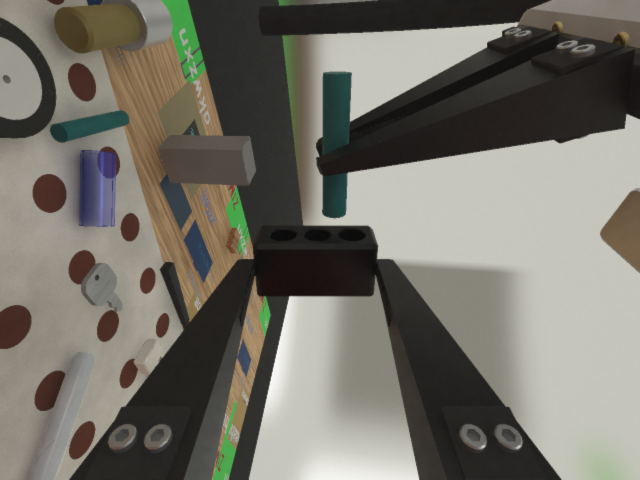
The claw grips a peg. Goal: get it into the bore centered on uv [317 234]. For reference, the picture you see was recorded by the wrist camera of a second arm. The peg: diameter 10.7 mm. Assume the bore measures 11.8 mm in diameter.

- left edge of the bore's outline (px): (304, 234)
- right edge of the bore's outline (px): (330, 234)
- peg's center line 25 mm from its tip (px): (335, 158)
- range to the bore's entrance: 15.7 cm
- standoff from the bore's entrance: 8.6 mm
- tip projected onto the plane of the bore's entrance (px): (333, 229)
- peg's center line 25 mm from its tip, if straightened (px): (335, 157)

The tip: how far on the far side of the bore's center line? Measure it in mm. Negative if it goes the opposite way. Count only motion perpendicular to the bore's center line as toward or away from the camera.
4.7

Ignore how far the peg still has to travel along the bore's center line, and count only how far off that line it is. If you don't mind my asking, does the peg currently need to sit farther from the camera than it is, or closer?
closer

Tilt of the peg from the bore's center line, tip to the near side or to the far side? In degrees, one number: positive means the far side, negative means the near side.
2

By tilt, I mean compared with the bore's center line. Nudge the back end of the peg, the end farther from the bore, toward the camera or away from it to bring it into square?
Away from it

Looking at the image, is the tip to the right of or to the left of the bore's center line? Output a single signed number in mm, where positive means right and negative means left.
7.3

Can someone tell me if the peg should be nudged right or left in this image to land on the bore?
It should be nudged left.
